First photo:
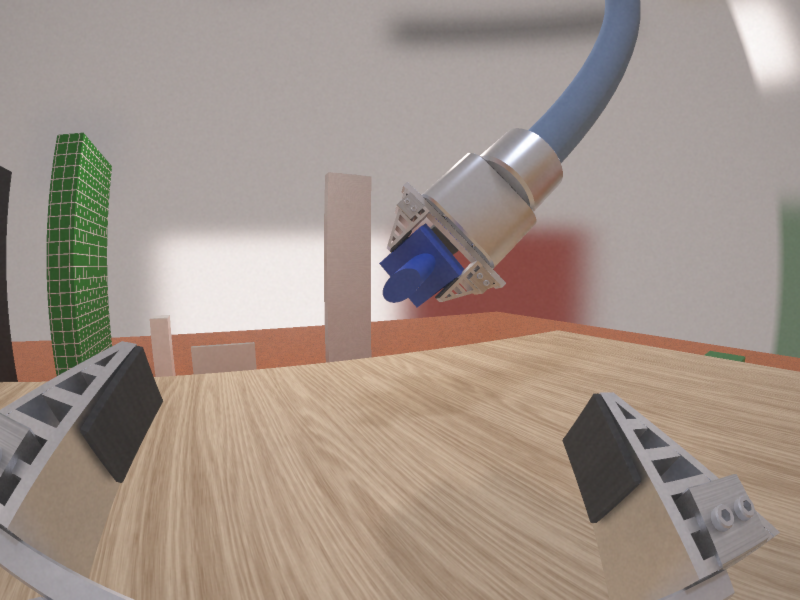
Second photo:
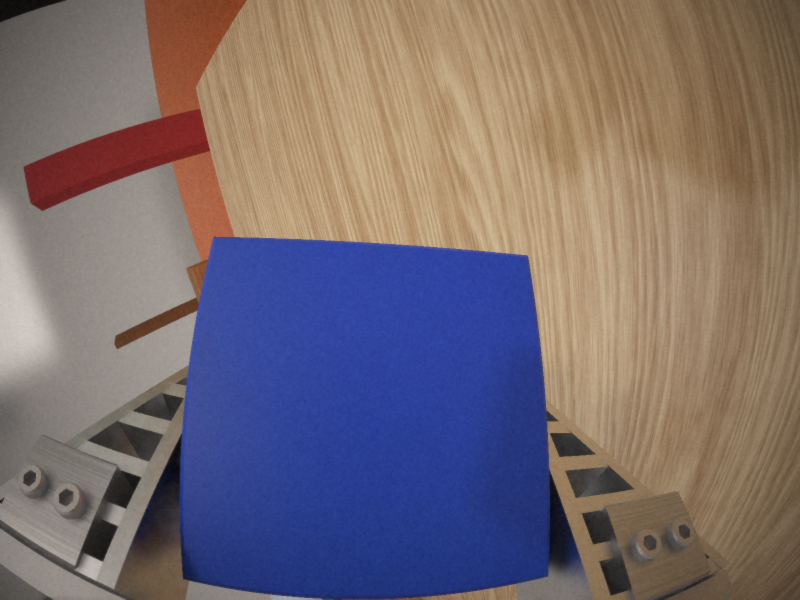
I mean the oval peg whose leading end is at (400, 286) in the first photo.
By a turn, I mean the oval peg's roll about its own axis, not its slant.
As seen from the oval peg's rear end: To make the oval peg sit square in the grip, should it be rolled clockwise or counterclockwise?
Clockwise
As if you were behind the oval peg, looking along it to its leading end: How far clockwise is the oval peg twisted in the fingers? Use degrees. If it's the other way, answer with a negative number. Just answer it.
-4
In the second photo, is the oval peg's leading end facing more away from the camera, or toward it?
Away
